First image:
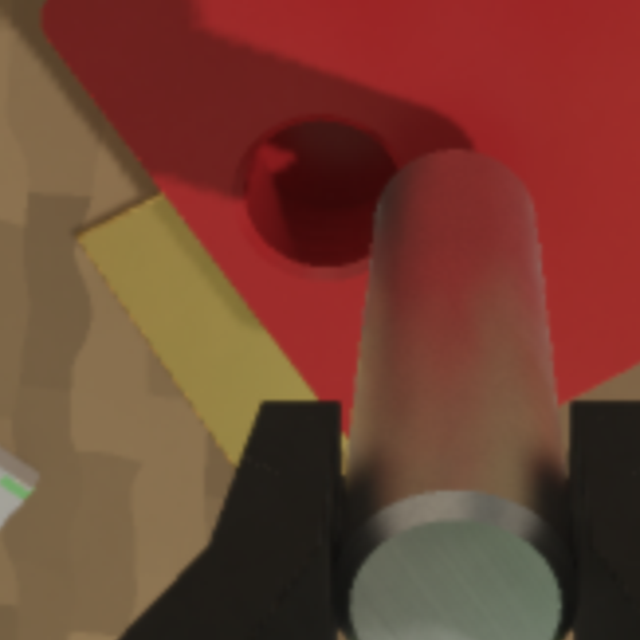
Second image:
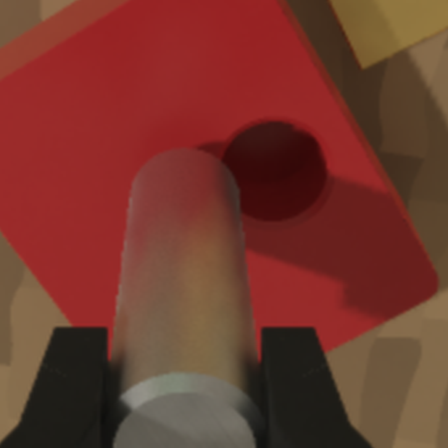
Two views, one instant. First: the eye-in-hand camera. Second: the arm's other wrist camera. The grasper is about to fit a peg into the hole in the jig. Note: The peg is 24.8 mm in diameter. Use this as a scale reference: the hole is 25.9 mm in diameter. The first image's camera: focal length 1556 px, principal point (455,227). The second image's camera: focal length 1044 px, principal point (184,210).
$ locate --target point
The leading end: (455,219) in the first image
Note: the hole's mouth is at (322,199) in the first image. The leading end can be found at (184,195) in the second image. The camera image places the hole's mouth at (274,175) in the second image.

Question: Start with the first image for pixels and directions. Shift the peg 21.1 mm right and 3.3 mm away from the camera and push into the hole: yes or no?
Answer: No. That move goes the wrong way. Shift the peg 21.1 mm left and 3.3 mm away from the camera. Then slide it straight in.
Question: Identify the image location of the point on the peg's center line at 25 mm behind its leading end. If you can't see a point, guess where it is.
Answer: (455,291)
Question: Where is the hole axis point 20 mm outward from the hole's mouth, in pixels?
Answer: (312,251)
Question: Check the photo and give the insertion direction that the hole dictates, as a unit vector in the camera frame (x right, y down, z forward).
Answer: [0.00, -0.40, 0.91]
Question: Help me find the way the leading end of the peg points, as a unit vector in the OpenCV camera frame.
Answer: [0.00, -0.40, 0.91]
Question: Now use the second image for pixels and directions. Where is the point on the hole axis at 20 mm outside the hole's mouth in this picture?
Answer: (281,208)
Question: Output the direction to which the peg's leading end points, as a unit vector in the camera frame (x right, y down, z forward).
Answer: [0.00, -0.40, 0.91]
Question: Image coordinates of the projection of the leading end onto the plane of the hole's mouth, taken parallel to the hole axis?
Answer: (184,178)
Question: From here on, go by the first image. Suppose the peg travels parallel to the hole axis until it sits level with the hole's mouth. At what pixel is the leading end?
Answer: (455,194)
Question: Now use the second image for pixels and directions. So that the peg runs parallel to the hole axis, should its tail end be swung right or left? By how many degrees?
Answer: 0°
